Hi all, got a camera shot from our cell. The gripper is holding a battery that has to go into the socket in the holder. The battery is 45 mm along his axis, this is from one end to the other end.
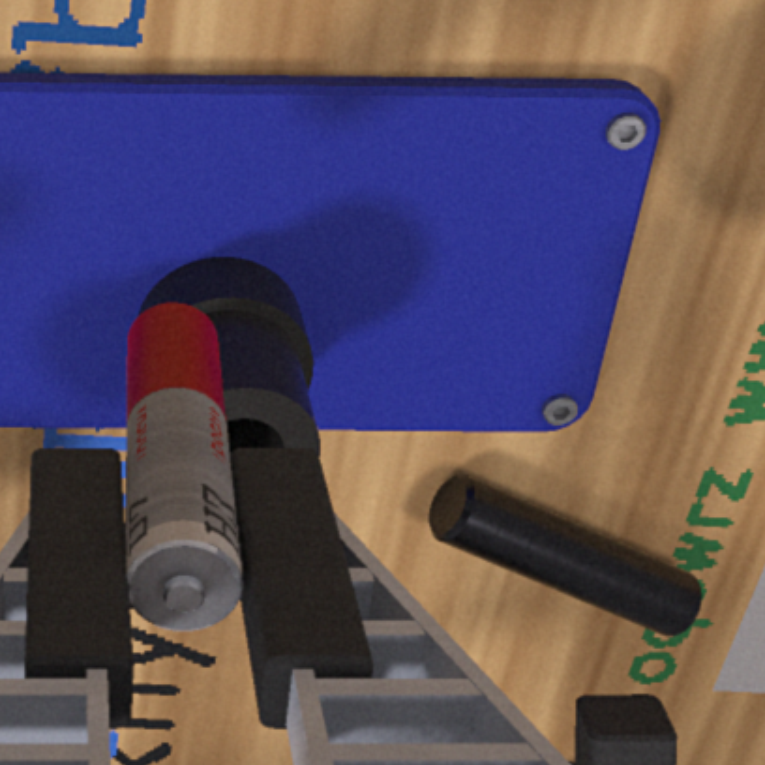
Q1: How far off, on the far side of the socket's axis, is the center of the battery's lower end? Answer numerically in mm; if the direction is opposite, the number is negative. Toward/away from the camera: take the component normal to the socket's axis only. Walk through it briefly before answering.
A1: Leading end at (172, 340), socket at (241, 453)
Gap along the axis ≈ 8.3 mm
Pushed straight in, it lands at (167, 304)
Its miss has a component of 159.0 px towards the camera
Scale that way ≈ 6.57 px/mm
Offset = 159.0 / 6.57 = 24.2 mm
=> -24.2

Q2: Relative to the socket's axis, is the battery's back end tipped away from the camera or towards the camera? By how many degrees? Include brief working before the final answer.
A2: If it were straight, the battery would be seen about 33° from end-on
It's seen about 30° from end-on
Its back end leans 33 - 30 = 3° towards the camera, so its leading end points away from the camera
=> 3° towards

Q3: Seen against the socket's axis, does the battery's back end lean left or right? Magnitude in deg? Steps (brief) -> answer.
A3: Leading end at (172, 340)
30 mm back along its center line: (179, 495)
If it were straight, that would be at (193, 504)
The difference has a component of 12.0 px left
At about 10.22 px/mm, that's 12.0 / 10.22 = 1.2 mm
Its back end leans asin(1.2 / 30) = 2° that way, so its leading end points right
=> 2° left

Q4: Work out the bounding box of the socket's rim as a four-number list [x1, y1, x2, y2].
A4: [198, 418, 284, 487]

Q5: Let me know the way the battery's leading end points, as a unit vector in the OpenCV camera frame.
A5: [0.05, -0.48, 0.88]

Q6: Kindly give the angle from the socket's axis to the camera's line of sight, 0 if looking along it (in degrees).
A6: 38

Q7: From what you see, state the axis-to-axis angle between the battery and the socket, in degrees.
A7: 3
